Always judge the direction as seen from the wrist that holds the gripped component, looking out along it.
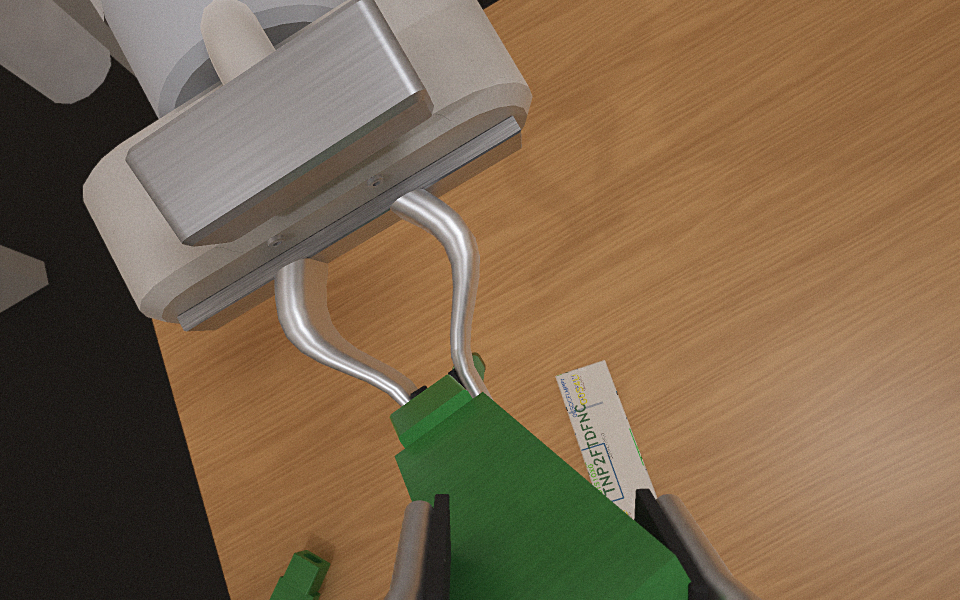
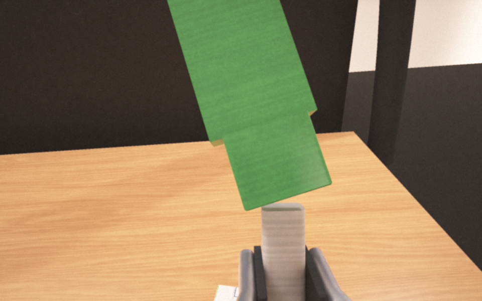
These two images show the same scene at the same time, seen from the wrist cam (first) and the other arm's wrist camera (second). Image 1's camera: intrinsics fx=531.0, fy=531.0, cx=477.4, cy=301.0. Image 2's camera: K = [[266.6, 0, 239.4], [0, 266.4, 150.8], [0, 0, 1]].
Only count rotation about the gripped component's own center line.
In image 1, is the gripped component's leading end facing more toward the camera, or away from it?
Away
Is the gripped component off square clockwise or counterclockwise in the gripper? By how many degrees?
31° counterclockwise
